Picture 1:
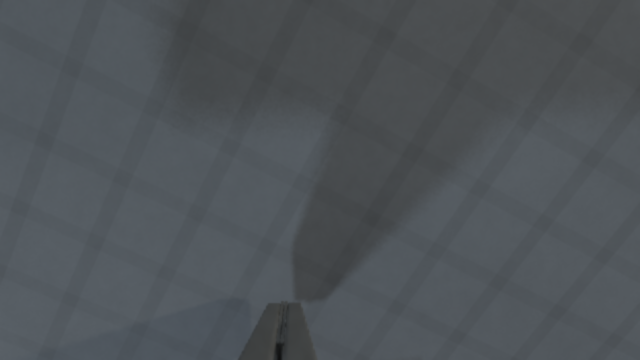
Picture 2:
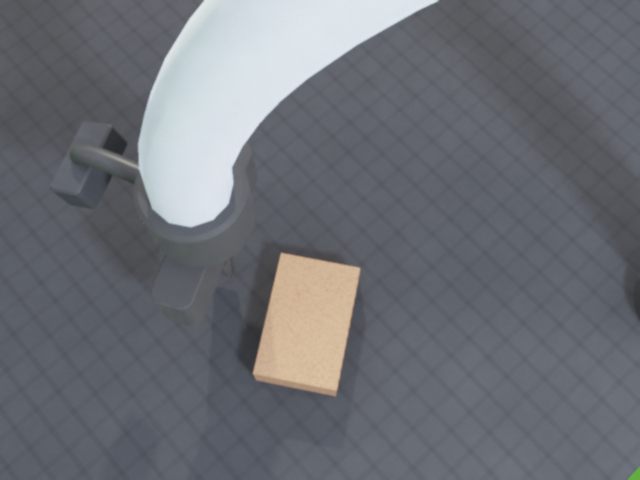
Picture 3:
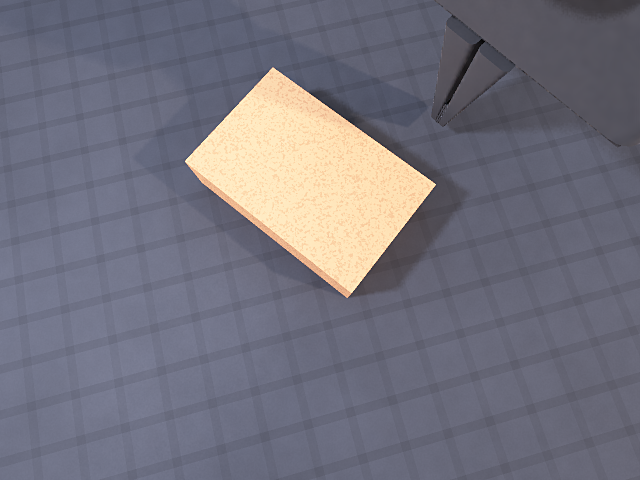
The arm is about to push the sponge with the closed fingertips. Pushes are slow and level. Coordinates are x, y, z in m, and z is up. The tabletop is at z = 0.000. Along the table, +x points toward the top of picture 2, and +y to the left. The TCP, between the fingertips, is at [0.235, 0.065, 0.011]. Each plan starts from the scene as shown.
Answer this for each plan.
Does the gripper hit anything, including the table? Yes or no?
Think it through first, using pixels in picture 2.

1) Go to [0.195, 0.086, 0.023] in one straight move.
Path of the gripper's tip: [223, 270] to [192, 313]
Height above the table: 0.011 m to 0.023 m
Nothing is in the way.
Answer: No

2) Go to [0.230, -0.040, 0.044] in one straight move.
Path of the gripper's tip: [223, 270] to [353, 262]
Height above the table: 0.011 m to 0.044 m
After 0.037 m, a finger hits the sponge at [278, 264].
Answer: Yes
